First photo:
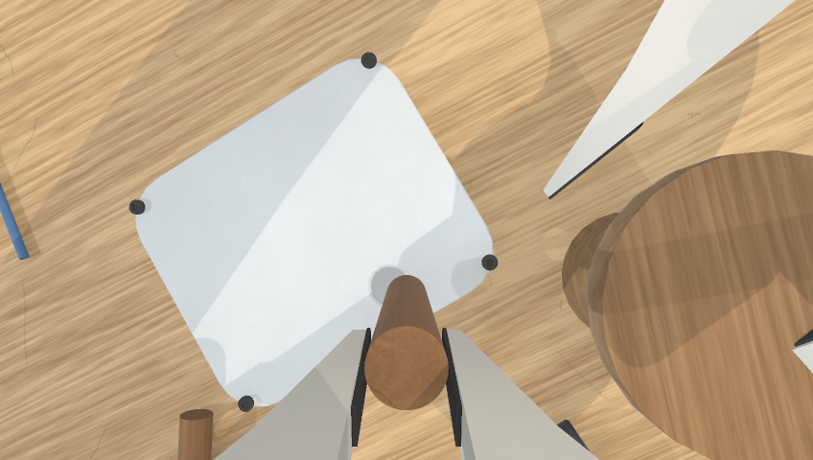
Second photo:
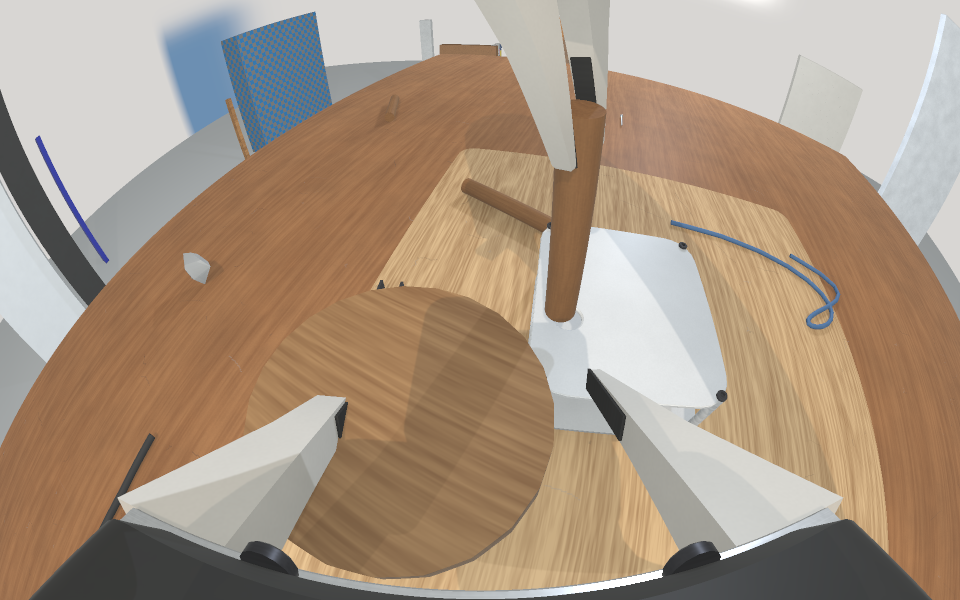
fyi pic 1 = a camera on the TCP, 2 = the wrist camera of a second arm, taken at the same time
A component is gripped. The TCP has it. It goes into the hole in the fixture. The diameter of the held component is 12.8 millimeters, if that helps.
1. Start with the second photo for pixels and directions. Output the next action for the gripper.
Tilt the component's tail end 3 degrees to the right and 5 degrees away from the viewer, pivoting on its tip. Move the component 4 mm to the right and 6 mm away from the viewer. Then slide it straight in.
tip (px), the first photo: [406, 294]
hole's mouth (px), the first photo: [389, 286]
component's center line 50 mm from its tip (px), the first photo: [406, 324]
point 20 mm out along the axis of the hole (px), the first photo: [380, 293]
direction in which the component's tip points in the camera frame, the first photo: [0.00, 0.00, 1.00]
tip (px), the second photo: [560, 309]
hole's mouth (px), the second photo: [567, 317]
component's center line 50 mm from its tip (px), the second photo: [572, 214]
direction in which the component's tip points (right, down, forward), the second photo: [0.09, 0.60, 0.79]
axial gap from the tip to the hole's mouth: 10 mm
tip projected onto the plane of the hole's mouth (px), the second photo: [556, 324]
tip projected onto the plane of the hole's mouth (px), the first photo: [409, 291]
